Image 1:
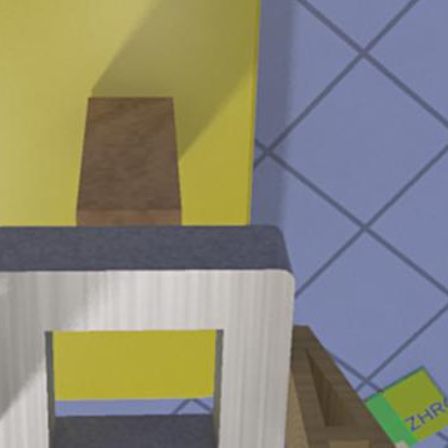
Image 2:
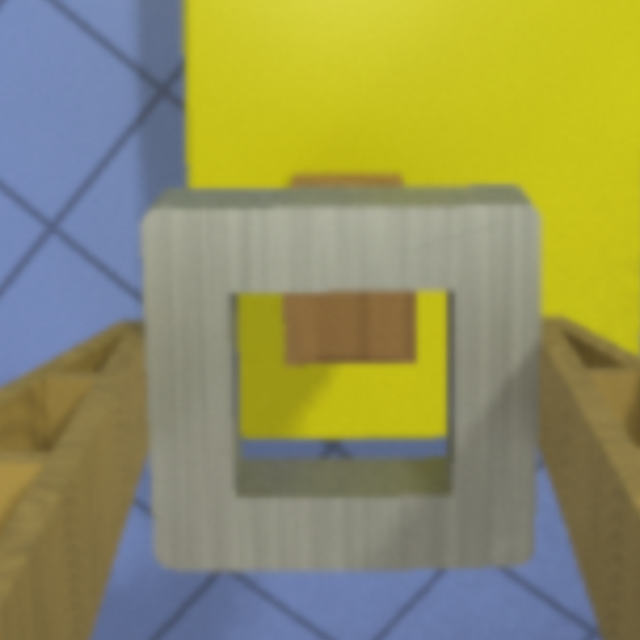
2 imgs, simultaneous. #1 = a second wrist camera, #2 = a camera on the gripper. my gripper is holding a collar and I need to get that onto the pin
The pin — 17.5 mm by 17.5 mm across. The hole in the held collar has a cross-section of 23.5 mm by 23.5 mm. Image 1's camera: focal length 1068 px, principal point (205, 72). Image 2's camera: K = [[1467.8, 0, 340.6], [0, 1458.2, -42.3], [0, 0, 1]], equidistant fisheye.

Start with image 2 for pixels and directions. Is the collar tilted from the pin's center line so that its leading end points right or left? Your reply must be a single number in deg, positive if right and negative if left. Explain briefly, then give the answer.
Leading end at (342, 363)
10 mm back along its center line: (343, 391)
If it were straight, that would be at (343, 391)
The difference has a component of 0.1 px right
At about 9.38 px/mm, that's 0.1 / 9.38 = 0.0 mm
Its back end leans asin(0.0 / 10) = 0° that way
Answer: 0
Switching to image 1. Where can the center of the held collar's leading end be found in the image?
(134, 349)
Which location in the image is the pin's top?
(128, 261)
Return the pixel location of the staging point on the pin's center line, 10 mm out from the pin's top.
(128, 295)
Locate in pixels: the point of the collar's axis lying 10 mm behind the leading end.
(134, 394)
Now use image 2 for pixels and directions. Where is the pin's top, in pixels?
(350, 305)
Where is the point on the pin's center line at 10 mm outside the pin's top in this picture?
(350, 326)
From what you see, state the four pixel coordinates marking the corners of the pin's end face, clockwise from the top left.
(294, 253), (404, 252), (404, 355), (296, 356)
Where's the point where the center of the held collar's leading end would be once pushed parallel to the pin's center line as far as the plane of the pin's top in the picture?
(342, 307)
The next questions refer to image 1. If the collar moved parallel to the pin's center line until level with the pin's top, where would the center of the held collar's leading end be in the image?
(135, 260)
